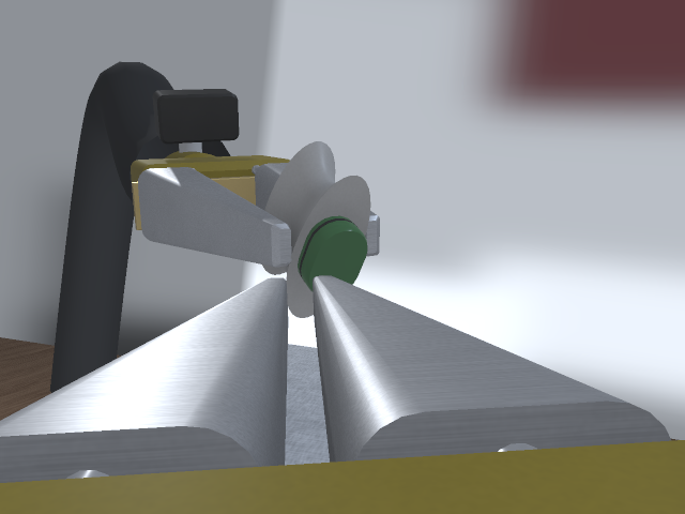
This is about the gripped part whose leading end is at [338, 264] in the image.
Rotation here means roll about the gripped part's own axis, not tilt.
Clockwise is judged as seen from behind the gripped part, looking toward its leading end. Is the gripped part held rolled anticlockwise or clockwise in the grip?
Anticlockwise
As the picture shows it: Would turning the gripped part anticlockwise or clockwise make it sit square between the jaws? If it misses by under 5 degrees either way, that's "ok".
Anticlockwise
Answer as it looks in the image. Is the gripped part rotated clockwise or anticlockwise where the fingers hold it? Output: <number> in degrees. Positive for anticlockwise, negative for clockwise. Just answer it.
-13
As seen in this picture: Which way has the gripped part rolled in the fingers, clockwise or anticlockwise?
Clockwise
